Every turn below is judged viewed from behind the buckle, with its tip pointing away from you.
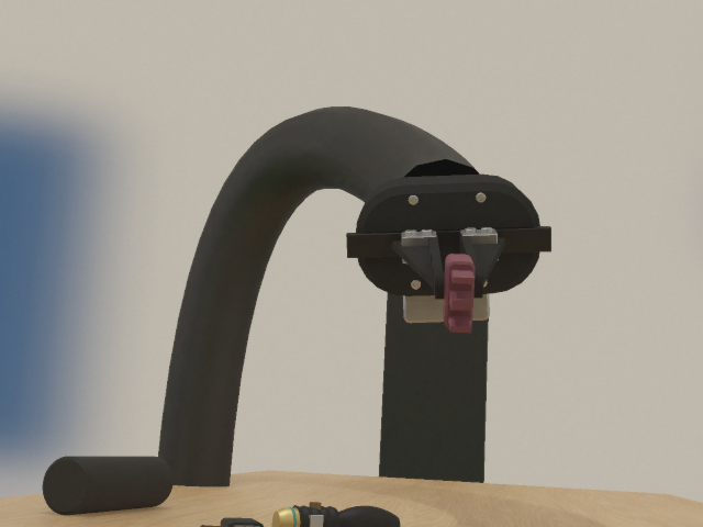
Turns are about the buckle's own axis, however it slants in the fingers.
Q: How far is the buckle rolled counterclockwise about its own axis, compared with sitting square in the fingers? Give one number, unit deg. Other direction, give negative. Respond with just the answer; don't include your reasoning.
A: 4
